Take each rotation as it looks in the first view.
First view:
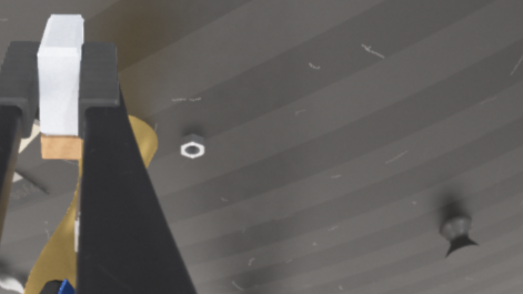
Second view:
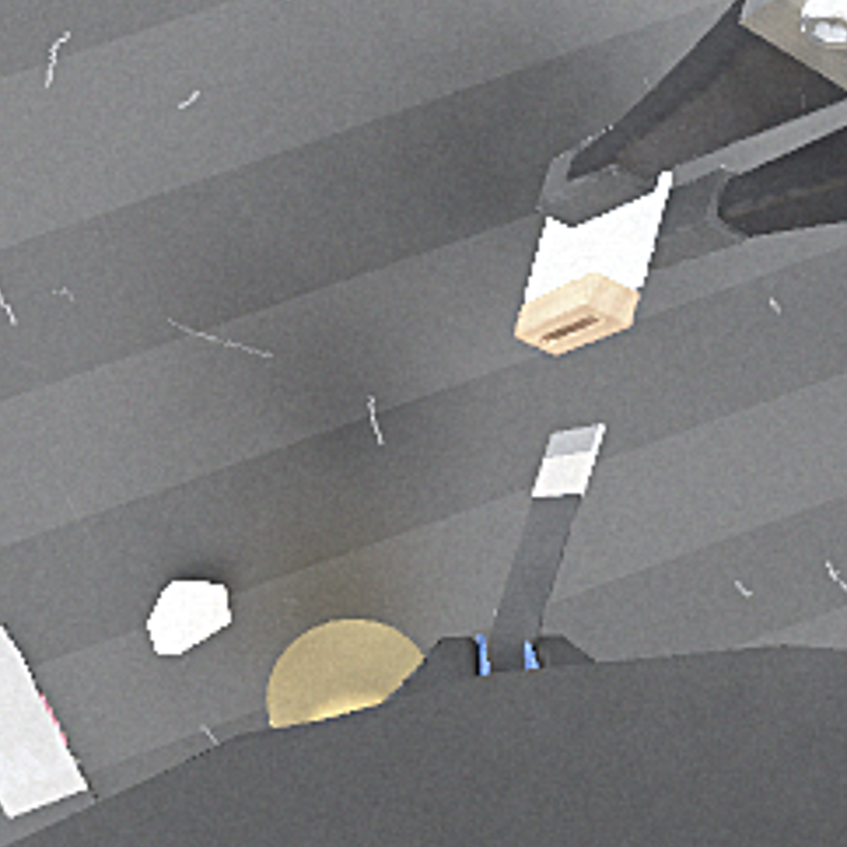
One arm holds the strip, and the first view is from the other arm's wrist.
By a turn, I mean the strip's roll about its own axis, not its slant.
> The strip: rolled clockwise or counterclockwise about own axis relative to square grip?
Counterclockwise
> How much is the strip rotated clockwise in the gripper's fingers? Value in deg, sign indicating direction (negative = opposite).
-21.1
